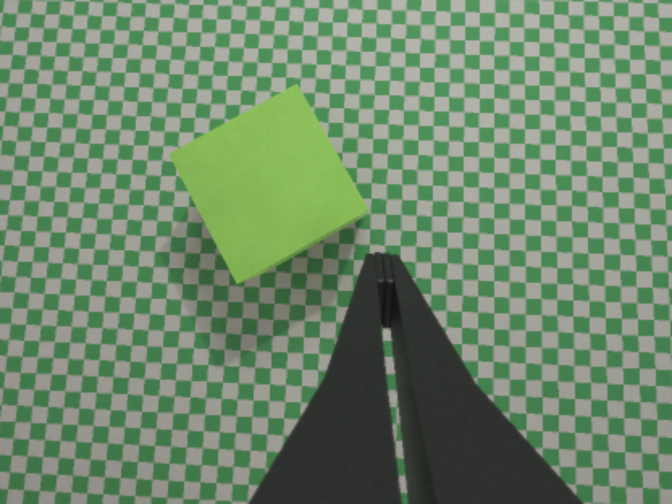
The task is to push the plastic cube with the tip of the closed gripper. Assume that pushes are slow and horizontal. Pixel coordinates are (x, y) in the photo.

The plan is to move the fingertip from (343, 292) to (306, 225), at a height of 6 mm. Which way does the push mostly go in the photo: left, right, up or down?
up

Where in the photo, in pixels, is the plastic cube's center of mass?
(278, 189)

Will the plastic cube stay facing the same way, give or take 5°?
Yes
